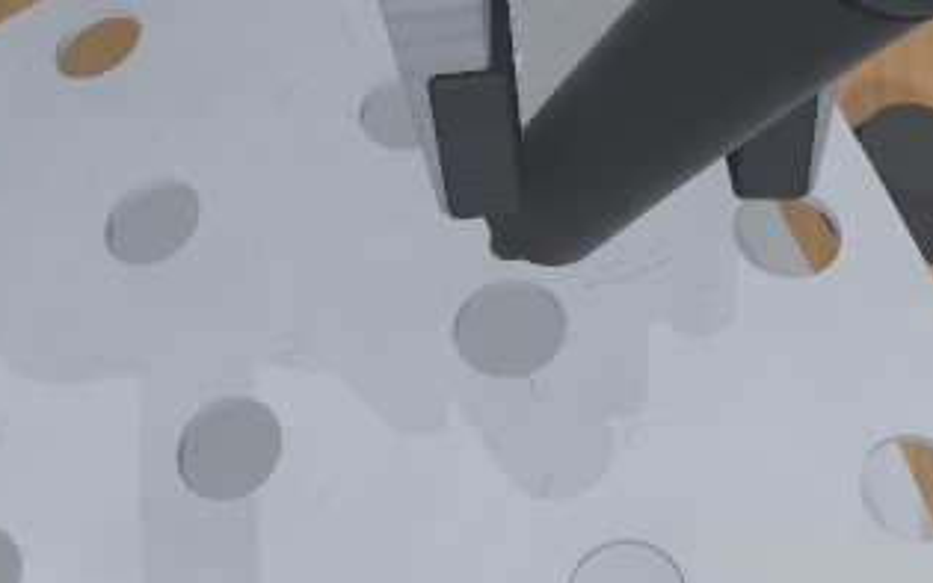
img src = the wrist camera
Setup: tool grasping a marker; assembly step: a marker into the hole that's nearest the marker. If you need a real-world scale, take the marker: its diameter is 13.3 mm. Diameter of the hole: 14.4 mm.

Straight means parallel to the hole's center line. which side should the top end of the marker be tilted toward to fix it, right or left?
left

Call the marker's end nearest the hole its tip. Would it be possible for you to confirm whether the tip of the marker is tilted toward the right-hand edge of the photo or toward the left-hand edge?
It is tilted toward the left-hand edge.

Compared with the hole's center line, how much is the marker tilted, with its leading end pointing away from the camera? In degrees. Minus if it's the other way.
+16
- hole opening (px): (509, 327)
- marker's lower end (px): (495, 255)
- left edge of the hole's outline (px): (454, 339)
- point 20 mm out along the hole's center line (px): (495, 254)
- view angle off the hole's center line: 26°
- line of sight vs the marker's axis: 22°
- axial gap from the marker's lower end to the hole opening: 19.7 mm
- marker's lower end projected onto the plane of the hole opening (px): (509, 327)
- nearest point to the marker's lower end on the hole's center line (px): (495, 255)
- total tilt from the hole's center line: 24°
